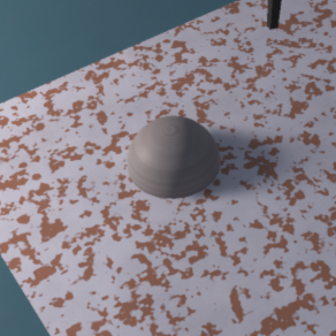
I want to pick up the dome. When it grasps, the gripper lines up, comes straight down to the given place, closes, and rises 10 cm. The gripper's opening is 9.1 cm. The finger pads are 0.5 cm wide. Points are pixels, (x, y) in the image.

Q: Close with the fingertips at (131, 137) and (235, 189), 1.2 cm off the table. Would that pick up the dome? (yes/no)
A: yes
